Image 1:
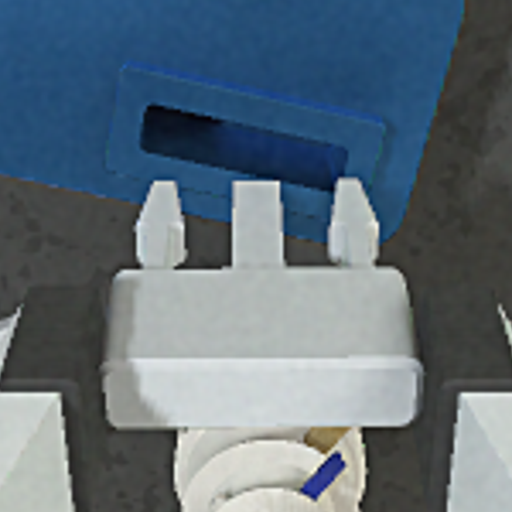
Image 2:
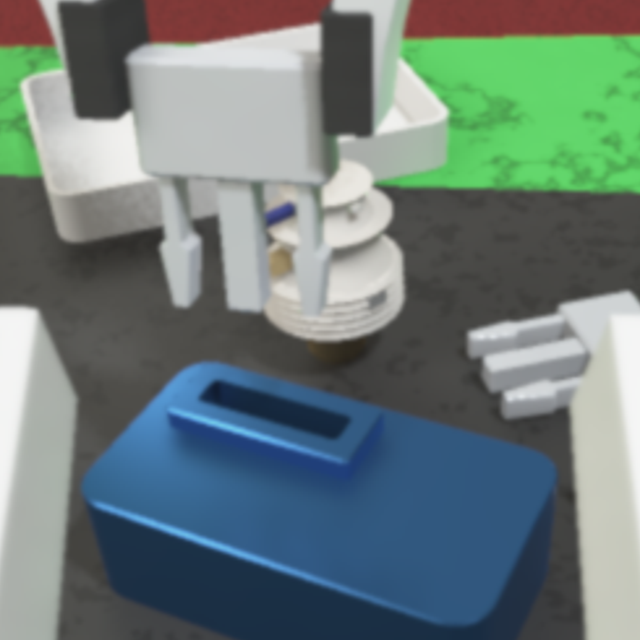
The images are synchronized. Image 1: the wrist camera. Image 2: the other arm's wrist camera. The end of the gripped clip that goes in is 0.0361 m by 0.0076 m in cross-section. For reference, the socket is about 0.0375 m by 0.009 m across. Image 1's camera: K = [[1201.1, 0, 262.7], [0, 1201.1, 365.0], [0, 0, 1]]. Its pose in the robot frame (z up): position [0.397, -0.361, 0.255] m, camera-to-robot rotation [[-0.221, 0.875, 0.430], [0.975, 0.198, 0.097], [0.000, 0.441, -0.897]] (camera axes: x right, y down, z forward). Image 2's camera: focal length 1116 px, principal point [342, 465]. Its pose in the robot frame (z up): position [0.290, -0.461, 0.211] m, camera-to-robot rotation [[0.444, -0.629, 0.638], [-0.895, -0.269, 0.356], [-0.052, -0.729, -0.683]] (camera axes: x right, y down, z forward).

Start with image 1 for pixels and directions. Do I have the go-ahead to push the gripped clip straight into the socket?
No. Swing the gripped clip's tail end 9 degrees closer to the camera, pivoting on its leading end. Twist it 13 degrees clockwise, as seen from its tail end. Move the gripped clip 2.4 mm left. Then guide it straight in.
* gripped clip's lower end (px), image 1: [256, 201]
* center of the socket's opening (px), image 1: [244, 149]
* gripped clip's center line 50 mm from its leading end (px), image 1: [260, 387]
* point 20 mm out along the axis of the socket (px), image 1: [242, 182]
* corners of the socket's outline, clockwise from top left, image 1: [146, 102], [351, 147], [338, 194], [137, 150]
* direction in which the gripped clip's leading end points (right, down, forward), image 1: [-0.02, -0.57, 0.82]
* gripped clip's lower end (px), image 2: [250, 303]
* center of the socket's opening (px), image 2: [273, 408]
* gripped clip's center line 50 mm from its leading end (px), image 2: [230, 66]
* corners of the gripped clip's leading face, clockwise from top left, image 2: [185, 290], [327, 302], [318, 318], [173, 305]
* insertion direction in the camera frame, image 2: [0.05, 0.73, 0.68]
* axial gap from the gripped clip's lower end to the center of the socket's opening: 29.2 mm
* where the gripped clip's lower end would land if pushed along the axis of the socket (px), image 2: [263, 407]
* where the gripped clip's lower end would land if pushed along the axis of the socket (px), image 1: [257, 149]
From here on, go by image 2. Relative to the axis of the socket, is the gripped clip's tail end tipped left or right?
right
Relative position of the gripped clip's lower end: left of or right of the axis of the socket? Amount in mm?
left, 2.1 mm
